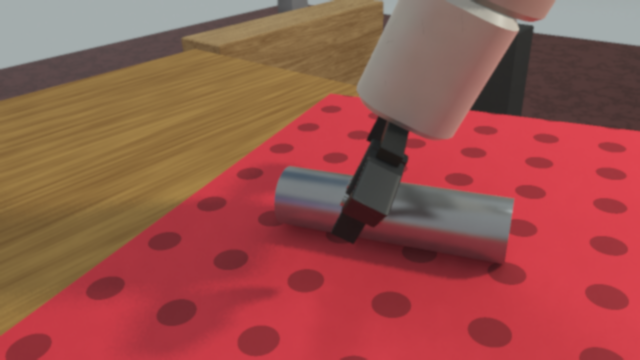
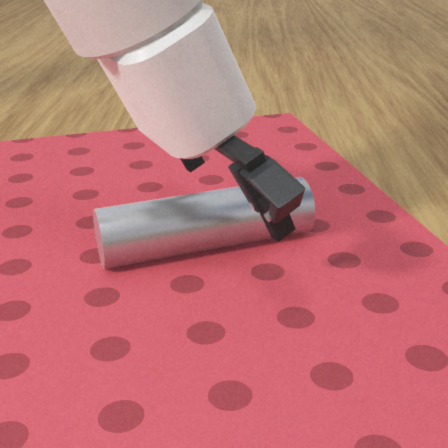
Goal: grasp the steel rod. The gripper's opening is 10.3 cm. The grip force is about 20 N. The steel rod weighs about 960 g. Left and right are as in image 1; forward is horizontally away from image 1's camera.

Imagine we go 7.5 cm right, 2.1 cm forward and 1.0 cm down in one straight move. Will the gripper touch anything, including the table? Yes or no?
Yes
